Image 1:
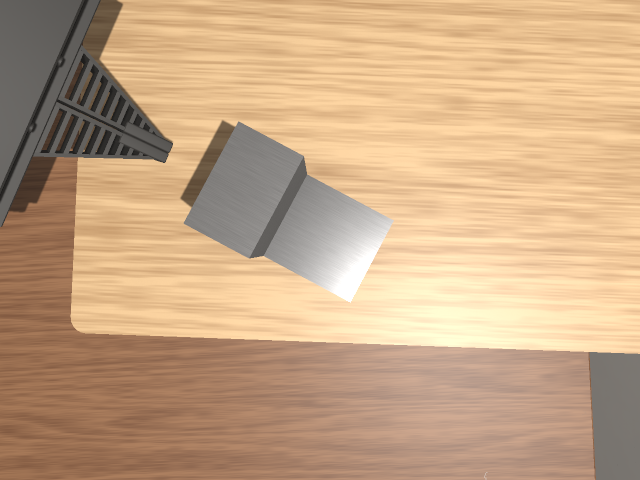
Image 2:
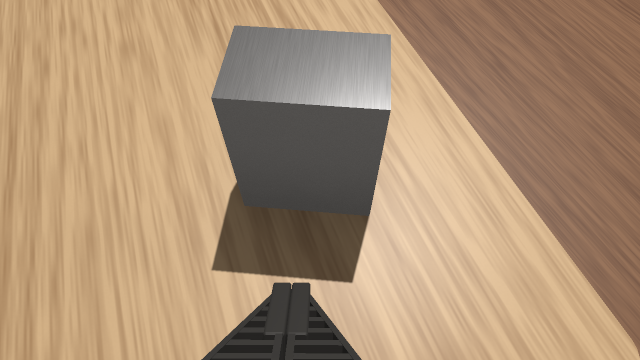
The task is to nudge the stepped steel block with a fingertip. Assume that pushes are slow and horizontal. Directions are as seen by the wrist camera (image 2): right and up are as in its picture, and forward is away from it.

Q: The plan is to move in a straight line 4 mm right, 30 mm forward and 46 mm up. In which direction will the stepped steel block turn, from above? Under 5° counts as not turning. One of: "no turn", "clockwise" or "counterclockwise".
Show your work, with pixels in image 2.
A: The push goes from (292, 308) to (307, 174).
In image 2, it goes mostly up.
The center of mass is at (312, 116). Projected to the push's height, it's at (313, 133).
The push's line passes through the center of mass.
Pushing up, through the center of mass, slides it with almost no turn.
Answer: no turn
